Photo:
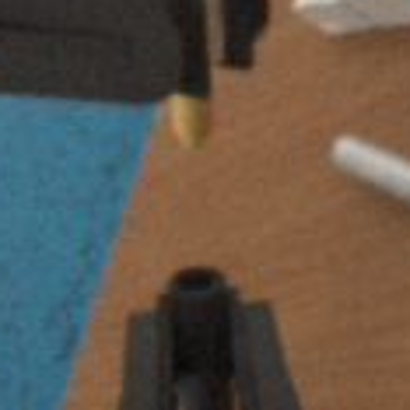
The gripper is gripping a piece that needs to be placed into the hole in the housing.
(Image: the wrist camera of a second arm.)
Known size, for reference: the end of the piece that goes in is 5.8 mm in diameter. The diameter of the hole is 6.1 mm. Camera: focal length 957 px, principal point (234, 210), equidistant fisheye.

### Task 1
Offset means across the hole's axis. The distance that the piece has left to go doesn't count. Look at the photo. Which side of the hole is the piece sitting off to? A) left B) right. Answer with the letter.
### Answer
B
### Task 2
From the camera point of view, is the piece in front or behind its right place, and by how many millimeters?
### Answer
In front, 3.0 mm
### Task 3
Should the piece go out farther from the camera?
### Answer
Yes
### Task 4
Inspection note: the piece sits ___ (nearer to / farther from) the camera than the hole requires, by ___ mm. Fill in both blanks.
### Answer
Nearer to, 3.0 mm
